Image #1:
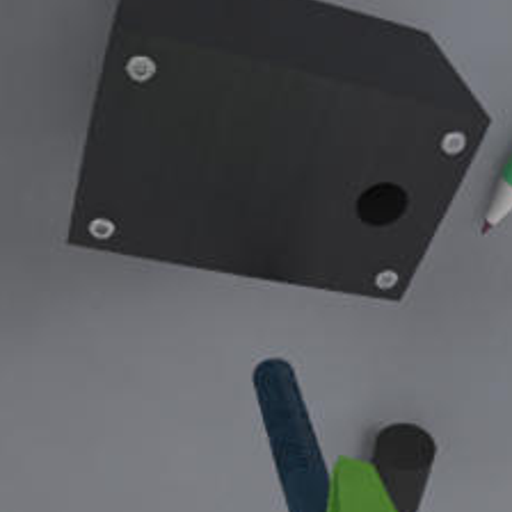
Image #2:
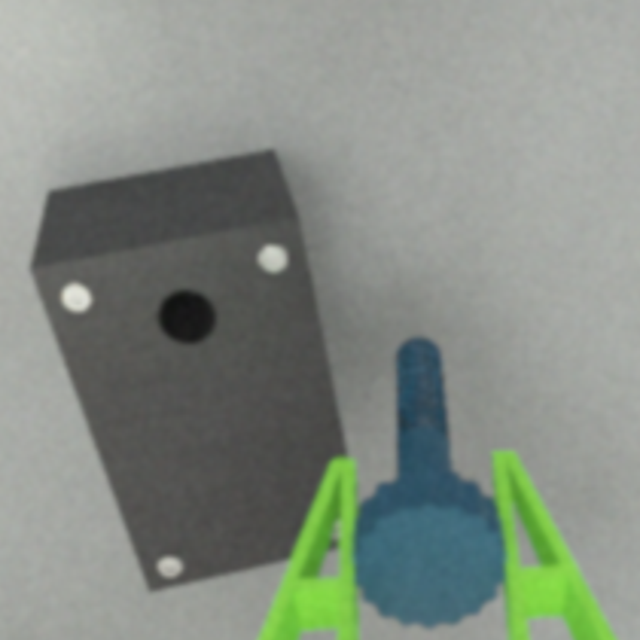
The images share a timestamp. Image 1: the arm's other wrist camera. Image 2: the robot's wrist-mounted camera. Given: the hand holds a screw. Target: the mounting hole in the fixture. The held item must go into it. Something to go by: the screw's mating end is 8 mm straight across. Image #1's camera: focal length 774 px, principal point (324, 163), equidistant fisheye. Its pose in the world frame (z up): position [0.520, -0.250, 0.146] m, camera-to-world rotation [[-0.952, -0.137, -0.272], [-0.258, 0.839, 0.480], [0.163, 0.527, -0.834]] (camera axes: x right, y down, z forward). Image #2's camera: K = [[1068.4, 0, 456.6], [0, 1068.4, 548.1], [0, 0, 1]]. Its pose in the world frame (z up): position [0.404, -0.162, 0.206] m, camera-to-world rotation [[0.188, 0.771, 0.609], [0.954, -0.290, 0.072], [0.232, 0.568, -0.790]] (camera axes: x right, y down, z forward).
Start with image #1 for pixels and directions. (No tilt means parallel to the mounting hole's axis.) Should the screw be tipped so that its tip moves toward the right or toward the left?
Its tip should move toward the right.

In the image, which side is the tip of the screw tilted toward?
Left

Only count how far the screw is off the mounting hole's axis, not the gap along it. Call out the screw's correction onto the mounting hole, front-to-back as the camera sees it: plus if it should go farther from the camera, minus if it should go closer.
-25 mm

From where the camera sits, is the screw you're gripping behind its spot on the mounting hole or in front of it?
Behind

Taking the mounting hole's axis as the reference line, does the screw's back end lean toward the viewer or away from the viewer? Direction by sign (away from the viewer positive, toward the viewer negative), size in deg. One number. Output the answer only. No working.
-9

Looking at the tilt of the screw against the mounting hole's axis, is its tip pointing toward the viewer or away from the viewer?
away

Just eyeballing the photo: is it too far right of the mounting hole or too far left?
It's too far left.

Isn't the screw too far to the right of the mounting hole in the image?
No

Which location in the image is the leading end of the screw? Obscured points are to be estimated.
(272, 373)

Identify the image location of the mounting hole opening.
(381, 204)

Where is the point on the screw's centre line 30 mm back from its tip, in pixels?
(306, 484)

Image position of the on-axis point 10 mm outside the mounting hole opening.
(395, 238)

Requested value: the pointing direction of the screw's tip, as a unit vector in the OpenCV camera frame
[-0.23, -0.37, 0.90]

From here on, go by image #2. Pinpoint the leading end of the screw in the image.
(418, 357)

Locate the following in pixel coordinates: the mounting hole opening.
(187, 317)

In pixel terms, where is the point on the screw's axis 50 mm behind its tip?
(428, 531)

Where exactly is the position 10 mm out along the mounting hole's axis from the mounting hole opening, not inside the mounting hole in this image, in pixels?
(189, 342)

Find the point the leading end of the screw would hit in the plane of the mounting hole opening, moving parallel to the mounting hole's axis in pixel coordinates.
(407, 332)

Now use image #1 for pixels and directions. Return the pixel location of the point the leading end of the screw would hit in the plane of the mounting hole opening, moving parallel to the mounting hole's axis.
(266, 336)

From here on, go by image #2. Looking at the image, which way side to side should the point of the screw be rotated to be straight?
Left

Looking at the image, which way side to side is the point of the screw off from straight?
Right
